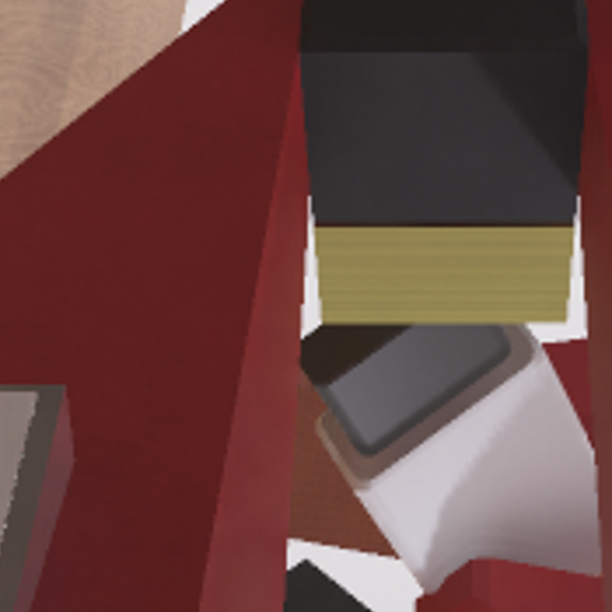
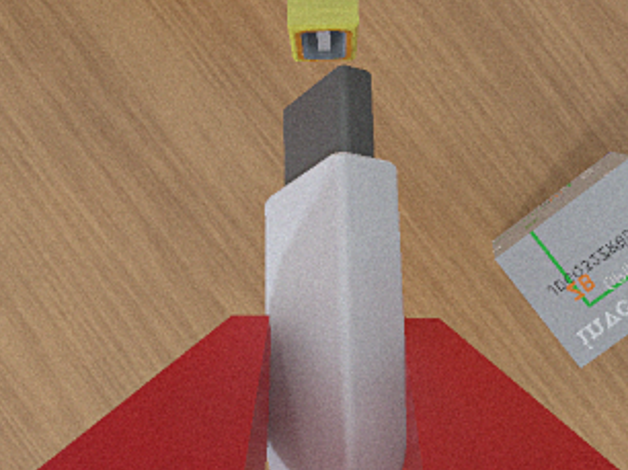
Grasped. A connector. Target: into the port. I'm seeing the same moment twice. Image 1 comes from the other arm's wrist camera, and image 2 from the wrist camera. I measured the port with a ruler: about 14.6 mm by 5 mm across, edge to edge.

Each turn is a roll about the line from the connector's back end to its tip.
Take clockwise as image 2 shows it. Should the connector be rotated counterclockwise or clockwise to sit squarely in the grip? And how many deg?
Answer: 31 degrees counterclockwise

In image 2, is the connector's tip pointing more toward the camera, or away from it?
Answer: away

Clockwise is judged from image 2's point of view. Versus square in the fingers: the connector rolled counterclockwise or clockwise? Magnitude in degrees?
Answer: 31 degrees clockwise

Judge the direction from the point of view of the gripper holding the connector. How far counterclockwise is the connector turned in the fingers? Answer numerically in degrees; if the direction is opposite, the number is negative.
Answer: -31
